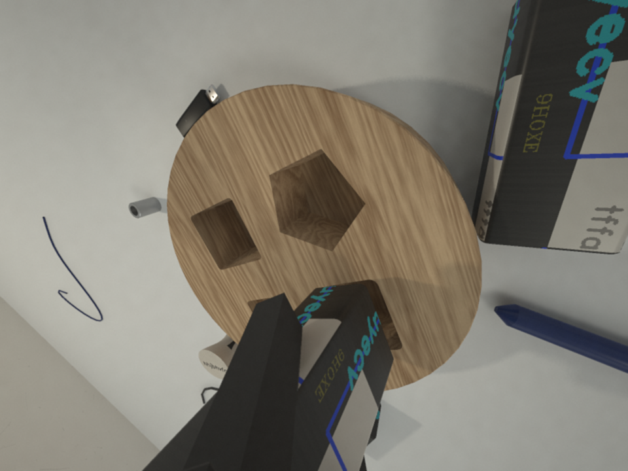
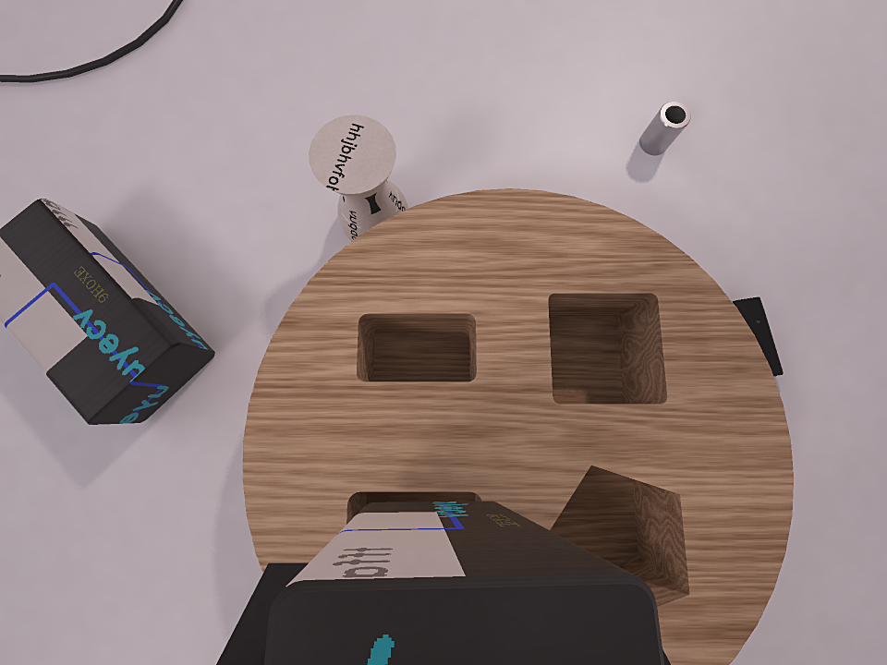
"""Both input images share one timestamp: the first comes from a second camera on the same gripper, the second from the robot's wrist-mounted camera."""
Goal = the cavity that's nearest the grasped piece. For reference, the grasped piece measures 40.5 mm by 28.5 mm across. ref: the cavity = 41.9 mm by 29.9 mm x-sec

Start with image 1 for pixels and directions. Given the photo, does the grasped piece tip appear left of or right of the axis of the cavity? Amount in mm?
Left, 3.2 mm
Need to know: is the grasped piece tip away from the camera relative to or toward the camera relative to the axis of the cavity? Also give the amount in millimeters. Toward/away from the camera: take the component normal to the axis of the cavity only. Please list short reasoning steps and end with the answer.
Image 1: tip at (352,323), cavity at (361,317)
Image 2: tip at (432,556), cavity at (414,543)
Let g be the gap along the axis, d the offset away from image 1's camera, and s the offset to the right in image 1
s ≈ -3.2 mm
In image 1 it looks 3.8 mm out along the axis: 0.69 g + 0.72 d + 0.01 s = 3.8
In image 2 it looks 5.7 mm across the axis (right is positive): -0.92 d - 0.39 s = 5.7
Solving: g = 10.6 mm, d = -4.8 mm
=> Toward, 4.8 mm
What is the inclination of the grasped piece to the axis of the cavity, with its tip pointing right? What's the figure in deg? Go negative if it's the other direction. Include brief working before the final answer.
Tip at (352,323)
30 mm back along its center line: (321,375)
If it were straight, that would be at (331,380)
The difference has a component of 10.7 px left
At about 2.85 px/mm, that's 10.7 / 2.85 = 3.8 mm
Its tail end leans asin(3.8 / 30) = 7° that way, so its tip points right
=> +7
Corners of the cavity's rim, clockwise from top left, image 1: (320,287), (375,278), (404,349), (350,350)
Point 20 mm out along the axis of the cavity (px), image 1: (351,348)
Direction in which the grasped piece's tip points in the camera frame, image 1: [0.50, -0.35, 0.79]
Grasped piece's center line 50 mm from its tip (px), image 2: (446,622)
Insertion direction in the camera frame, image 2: [0.00, 0.18, 0.98]
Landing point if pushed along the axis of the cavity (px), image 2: (433,544)
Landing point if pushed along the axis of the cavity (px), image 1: (357,308)
